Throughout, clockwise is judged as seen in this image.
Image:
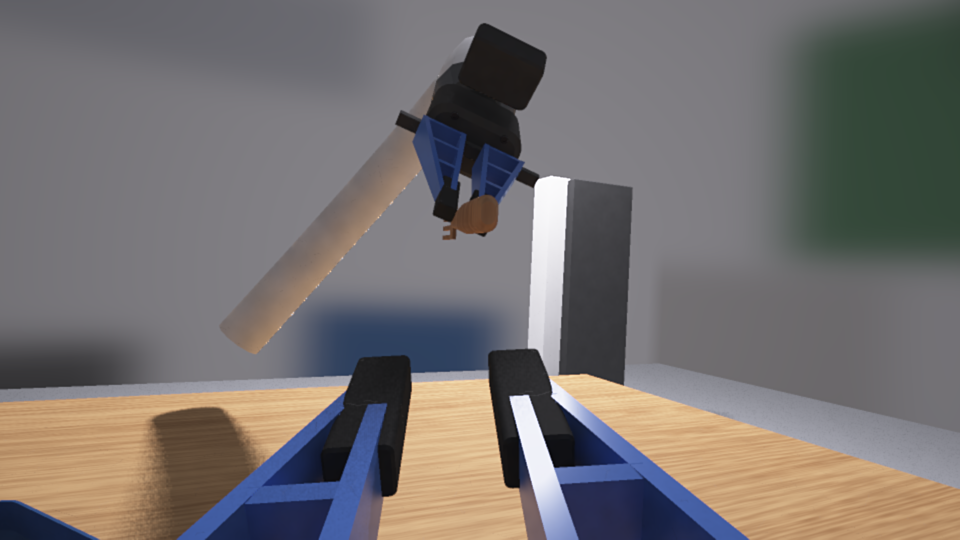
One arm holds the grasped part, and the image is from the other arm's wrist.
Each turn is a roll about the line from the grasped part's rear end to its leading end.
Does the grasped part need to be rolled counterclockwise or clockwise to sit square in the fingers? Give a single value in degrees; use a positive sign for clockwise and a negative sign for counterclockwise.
19
